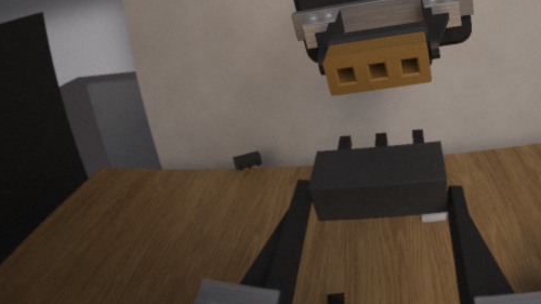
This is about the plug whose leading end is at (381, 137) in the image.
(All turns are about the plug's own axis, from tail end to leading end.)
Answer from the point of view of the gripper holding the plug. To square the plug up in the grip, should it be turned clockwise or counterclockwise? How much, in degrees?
9 degrees clockwise

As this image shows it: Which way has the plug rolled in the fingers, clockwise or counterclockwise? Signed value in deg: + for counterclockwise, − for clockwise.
9

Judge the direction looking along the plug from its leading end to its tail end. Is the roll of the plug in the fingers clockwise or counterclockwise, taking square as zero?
clockwise

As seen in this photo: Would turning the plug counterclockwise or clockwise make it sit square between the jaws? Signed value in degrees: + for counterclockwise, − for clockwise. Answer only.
-9
